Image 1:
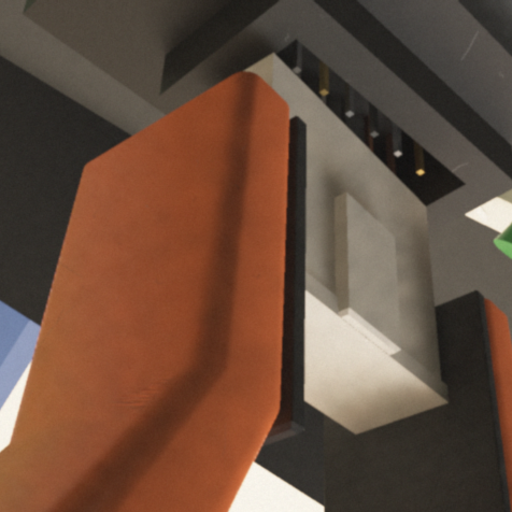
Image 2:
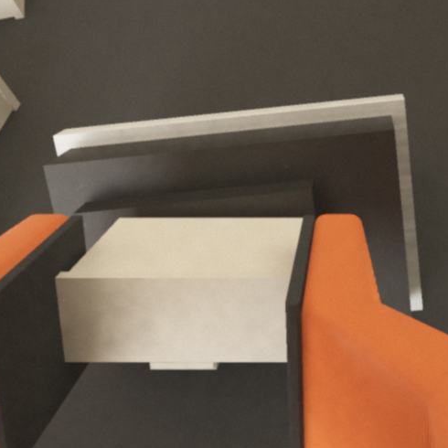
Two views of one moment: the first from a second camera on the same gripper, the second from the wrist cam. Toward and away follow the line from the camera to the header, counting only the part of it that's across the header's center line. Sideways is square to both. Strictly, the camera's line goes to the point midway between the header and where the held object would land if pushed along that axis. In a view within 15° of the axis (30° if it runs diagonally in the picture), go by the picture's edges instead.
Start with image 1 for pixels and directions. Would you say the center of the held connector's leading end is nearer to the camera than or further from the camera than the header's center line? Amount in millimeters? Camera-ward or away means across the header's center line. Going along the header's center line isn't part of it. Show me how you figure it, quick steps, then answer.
Image 1: leading end at (315, 155), header at (348, 143)
Image 2: leading end at (214, 251), header at (202, 262)
Let g be the gap along the axis, d the offset away from image 1's camera, and s the offset to the right in image 1
s ≈ -3.6 mm
In image 1 it looks 1.3 mm out along the axis: 0.71 g + 0.71 d + 0.02 s = 1.3
In image 2 it looks 0.8 mm across the axis (right is positive): -0.99 d - 0.12 s = 0.8
Solving: g = 2.3 mm, d = -0.4 mm
Final answer: 0.4 mm nearer
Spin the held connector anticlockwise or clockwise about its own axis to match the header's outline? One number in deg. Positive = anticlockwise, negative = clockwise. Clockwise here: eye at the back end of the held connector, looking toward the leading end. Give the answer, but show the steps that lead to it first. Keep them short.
Across its leading end, its midline runs from (276, 176) to (356, 134)
Matched to the header, that would run from (280, 179) to (353, 131)
So it's rolled about 6° clockwise
Final answer: 6
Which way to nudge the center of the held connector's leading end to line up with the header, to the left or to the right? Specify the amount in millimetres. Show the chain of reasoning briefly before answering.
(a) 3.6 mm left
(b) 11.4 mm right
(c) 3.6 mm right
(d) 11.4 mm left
Leading end at (315, 155), header at (348, 143)
Gap along the axis ≈ 2.3 mm
Pushed straight in, it lands at (315, 140)
Its miss has a component of 32.5 px to the left
Scale that way ≈ 9.01 px/mm
Offset = 32.5 / 9.01 = 3.6 mm
Final answer: c
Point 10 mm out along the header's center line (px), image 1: (349, 211)
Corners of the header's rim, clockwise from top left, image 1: (217, 97), (296, 39), (466, 184), (390, 226)
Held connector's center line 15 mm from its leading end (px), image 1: (315, 264)
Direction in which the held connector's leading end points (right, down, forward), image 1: [0.00, -0.81, 0.59]
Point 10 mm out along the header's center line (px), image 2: (189, 286)
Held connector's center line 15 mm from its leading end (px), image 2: (195, 287)
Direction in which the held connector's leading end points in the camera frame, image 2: [0.00, -0.31, 0.95]
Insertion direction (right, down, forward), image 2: [0.00, -0.31, 0.95]
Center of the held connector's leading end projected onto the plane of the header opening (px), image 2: (216, 246)
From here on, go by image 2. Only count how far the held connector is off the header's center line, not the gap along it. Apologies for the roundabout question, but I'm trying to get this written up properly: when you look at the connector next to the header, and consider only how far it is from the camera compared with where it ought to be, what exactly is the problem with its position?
It's too close to the camera
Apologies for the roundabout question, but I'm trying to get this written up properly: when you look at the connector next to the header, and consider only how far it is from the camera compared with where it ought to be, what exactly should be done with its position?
Move it farther from the camera
